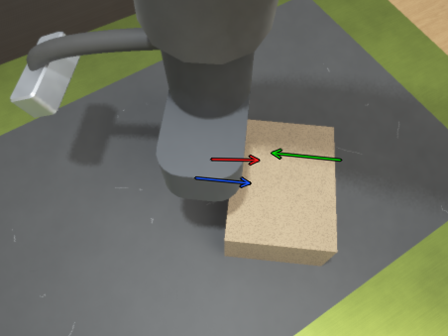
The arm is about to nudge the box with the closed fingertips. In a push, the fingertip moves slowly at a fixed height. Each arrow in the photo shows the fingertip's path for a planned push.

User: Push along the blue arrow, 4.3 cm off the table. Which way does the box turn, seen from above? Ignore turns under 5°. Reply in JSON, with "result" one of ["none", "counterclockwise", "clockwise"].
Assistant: {"result": "none"}
